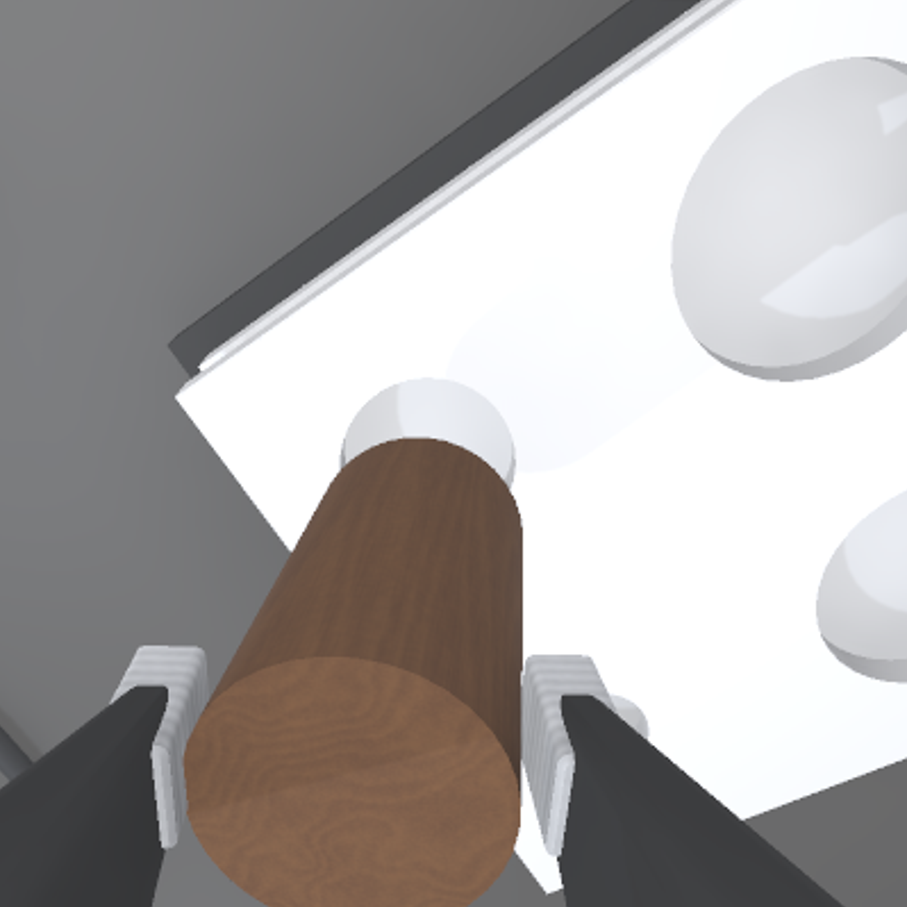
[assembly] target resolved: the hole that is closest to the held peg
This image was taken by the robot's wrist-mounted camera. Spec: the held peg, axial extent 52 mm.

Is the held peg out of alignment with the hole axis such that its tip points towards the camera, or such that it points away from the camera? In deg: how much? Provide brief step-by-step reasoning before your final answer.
If it were straight, the held peg would be seen about 25° from end-on
It's seen about 22° from end-on
Its rear end leans 25 - 22 = 3° towards the camera, so its tip points away from the camera
Answer: Away, 3 degrees
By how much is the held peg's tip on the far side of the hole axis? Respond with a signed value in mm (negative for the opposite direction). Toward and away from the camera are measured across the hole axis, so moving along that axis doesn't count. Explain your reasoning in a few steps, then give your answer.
Tip at (418,541), hole at (427,467)
Gap along the axis ≈ 31.1 mm
Pushed straight in, it lands at (423,450)
Its miss has a component of 16.7 px towards the camera
Scale that way ≈ 6.58 px/mm
Offset = 16.7 / 6.58 = 2.5 mm
Answer: -2.5
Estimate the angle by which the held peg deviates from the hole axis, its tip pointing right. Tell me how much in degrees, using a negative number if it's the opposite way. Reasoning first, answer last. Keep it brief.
Tip at (418,541)
50 mm back along its center line: (352,788)
If it were straight, that would be at (401,823)
The difference has a component of 49.6 px left
At about 13.21 px/mm, that's 49.6 / 13.21 = 3.8 mm
Its rear end leans asin(3.8 / 50) = 4° that way, so its tip points right
Answer: 4
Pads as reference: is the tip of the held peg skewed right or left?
Right
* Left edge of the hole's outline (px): (340,463)
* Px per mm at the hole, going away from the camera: 6.5
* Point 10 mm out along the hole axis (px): (426,493)
